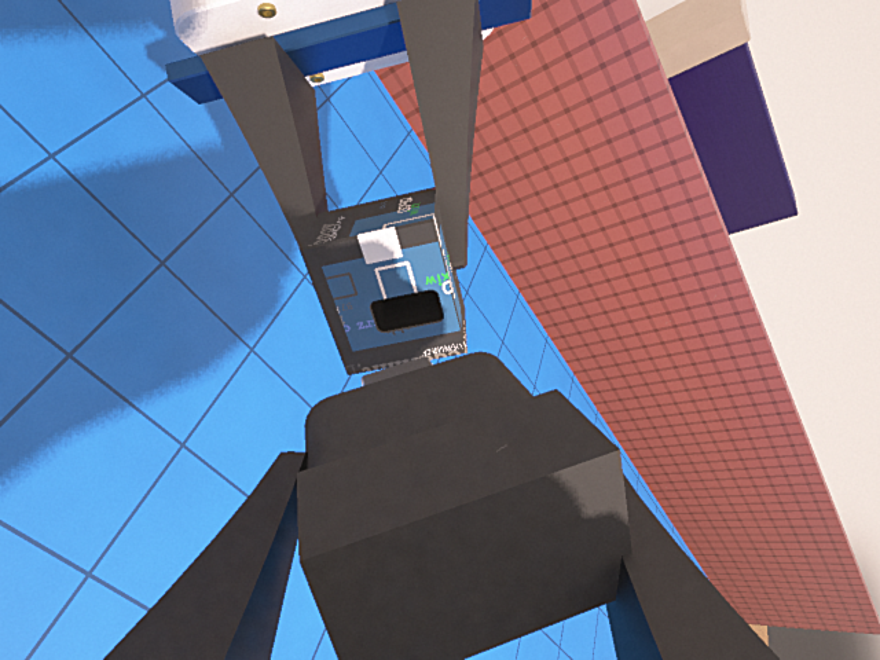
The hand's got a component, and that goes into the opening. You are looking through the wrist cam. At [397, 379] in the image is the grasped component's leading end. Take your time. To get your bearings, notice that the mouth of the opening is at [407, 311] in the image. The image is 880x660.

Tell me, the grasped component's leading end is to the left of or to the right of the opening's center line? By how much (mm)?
left, 0.1 mm
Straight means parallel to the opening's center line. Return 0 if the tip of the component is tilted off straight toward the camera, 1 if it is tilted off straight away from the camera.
1
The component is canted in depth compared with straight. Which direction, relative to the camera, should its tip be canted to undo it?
Toward the camera
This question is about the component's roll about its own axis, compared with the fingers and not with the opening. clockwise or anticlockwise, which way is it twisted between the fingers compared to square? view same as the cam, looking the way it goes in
anticlockwise
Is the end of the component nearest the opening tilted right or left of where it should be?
left
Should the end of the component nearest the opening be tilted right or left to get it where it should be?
right
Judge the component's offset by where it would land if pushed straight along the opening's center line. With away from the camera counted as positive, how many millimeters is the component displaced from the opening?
2.5 mm
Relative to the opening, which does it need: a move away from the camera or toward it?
toward
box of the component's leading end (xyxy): [361, 356, 433, 402]
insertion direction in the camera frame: [0.01, -0.51, 0.86]
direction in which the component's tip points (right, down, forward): [-0.24, -0.32, 0.92]
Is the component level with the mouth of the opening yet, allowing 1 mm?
no
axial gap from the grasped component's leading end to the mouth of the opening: 27.8 mm
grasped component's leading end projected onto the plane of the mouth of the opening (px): [405, 319]
